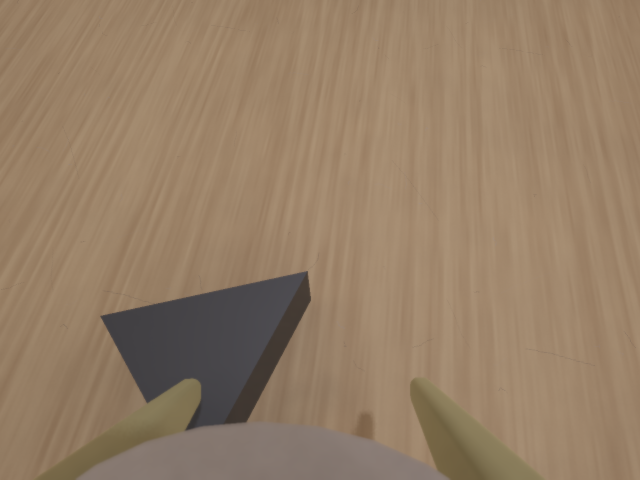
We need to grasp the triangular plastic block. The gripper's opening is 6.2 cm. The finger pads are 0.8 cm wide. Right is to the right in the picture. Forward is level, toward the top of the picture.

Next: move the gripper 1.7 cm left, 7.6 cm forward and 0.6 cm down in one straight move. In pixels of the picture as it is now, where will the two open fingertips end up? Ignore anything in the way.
(189, 187) and (345, 185)

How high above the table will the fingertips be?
4.6 cm

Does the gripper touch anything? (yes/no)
no

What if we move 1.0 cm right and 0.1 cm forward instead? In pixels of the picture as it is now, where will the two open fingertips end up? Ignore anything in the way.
(234, 387) and (443, 386)

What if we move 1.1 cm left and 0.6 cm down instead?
(172, 393) and (371, 391)

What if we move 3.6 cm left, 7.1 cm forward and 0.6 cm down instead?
(139, 199) and (297, 197)

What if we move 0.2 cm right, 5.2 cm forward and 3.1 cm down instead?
(242, 268) and (387, 267)

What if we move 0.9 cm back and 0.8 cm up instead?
(188, 422) and (419, 421)
